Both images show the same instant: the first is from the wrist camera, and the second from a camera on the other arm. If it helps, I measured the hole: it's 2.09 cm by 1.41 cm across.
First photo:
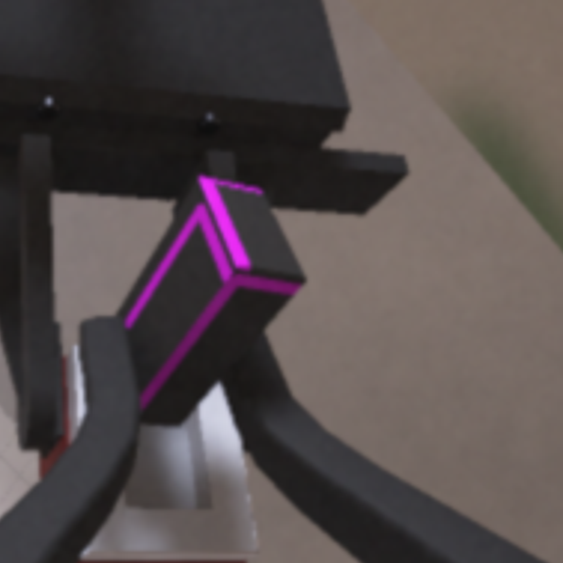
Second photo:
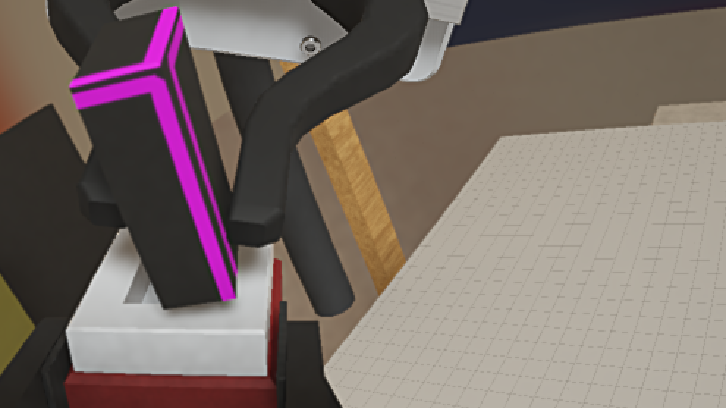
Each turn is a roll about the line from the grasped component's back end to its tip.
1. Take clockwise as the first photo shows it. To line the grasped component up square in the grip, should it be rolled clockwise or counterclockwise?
clockwise

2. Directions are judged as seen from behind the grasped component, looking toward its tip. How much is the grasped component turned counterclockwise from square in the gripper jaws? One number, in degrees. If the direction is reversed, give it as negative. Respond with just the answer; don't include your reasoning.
5

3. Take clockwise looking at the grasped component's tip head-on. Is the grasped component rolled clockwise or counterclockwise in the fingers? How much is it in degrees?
5 degrees clockwise

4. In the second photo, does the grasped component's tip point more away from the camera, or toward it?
away
